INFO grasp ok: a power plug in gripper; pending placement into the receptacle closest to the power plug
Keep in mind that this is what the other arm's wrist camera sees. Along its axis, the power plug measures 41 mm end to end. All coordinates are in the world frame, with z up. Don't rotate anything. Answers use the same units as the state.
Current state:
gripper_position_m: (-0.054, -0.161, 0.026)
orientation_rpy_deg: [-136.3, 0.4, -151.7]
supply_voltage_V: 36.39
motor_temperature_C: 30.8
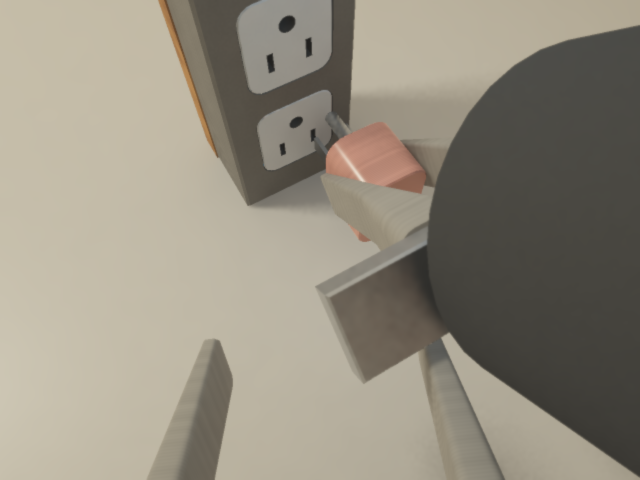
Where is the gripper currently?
(-0.054, -0.161, 0.026)
